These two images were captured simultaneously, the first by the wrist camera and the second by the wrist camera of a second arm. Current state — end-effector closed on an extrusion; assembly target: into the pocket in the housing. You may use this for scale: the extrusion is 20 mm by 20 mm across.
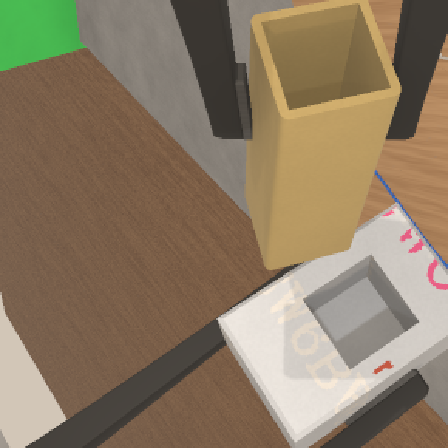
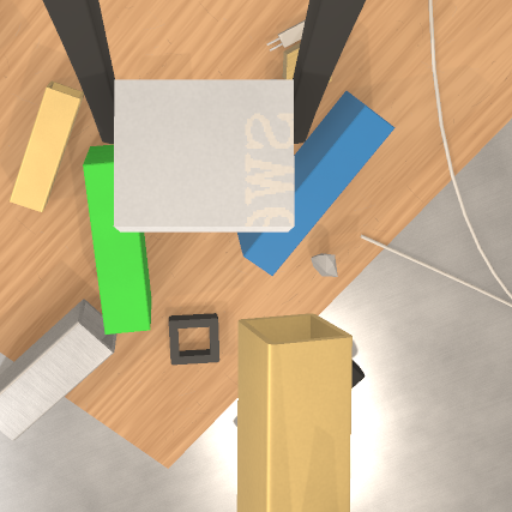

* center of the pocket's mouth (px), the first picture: (360, 310)
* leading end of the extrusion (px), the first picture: (297, 219)
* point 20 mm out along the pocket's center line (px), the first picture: (365, 288)
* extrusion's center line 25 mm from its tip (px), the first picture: (305, 173)
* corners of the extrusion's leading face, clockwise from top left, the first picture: (243, 190), (326, 171), (352, 249), (266, 271)
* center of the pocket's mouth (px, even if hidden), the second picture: (200, 223)
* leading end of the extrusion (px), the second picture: (293, 327)
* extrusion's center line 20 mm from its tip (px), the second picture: (292, 415)
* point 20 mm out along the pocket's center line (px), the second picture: (200, 310)
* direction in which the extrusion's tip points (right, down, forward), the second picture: [0.00, -1.00, -0.04]
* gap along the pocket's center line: 23.2 mm
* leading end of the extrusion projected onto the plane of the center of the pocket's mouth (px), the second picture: (292, 224)
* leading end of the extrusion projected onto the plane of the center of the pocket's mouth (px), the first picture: (298, 251)
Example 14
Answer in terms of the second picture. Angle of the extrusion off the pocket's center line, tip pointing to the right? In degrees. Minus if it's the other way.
+1
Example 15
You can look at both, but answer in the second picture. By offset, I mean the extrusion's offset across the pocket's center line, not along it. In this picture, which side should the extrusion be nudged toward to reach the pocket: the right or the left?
It should be nudged toward the left.
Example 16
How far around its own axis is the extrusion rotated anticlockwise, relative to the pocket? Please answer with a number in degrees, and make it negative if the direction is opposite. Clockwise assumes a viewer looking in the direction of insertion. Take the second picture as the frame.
-17
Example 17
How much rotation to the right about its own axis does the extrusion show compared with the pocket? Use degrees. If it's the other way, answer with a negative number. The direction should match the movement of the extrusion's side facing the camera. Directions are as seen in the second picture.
+17
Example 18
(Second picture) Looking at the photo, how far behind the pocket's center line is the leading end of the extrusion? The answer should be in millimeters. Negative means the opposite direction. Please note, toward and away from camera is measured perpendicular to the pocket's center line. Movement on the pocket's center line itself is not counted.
-3.1
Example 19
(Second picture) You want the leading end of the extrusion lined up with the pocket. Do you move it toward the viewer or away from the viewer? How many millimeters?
3.1 mm away
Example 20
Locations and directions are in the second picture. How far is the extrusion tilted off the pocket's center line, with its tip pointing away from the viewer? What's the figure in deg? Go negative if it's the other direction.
-5
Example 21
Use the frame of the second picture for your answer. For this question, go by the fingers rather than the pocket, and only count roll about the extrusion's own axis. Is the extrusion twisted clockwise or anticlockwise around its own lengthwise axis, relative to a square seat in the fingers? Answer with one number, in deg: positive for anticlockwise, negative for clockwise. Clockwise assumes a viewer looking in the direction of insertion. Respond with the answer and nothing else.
+17
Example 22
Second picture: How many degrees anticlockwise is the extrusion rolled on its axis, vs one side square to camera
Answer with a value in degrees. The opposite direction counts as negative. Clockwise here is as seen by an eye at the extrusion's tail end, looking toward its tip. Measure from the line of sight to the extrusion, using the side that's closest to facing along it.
-25
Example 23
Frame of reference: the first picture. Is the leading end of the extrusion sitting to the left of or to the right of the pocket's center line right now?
left
